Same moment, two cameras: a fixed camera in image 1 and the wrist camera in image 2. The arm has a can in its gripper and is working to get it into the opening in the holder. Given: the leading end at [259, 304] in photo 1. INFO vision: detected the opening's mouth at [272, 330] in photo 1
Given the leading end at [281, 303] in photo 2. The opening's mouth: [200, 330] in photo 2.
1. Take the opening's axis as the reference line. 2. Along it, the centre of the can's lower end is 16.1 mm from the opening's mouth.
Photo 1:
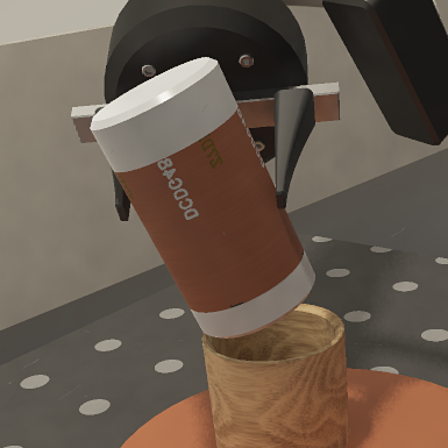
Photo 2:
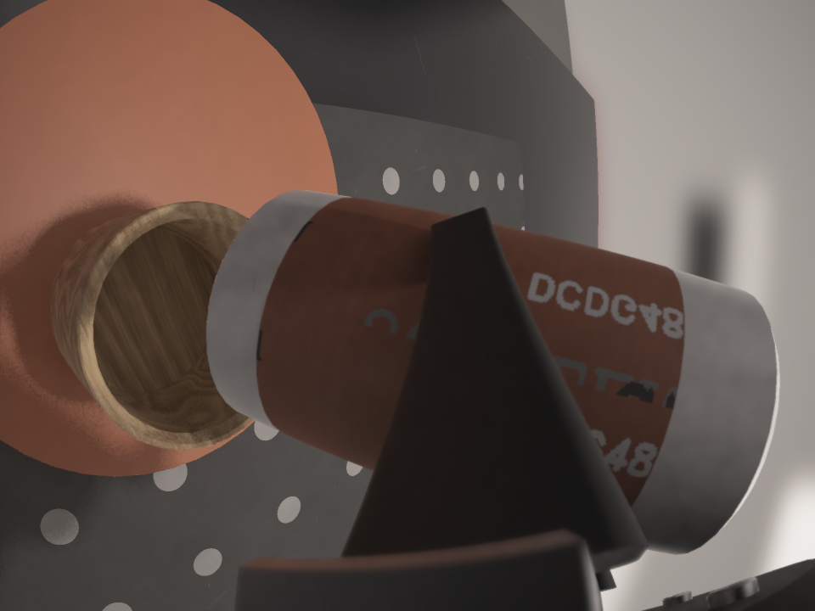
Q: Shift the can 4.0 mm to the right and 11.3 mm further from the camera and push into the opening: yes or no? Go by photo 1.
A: No. Tilt the can's tail end 19° to the right and 2° further from the camera, pivoting on its leading end. Then make that move, and slide it straight in.
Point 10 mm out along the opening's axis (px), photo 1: [270, 306]
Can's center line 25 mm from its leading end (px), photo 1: [229, 245]
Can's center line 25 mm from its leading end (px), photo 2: [396, 338]
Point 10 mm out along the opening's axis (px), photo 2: [223, 337]
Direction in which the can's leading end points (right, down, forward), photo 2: [-0.92, -0.24, 0.29]
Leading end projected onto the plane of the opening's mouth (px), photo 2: [238, 296]
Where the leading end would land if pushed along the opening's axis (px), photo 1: [263, 344]
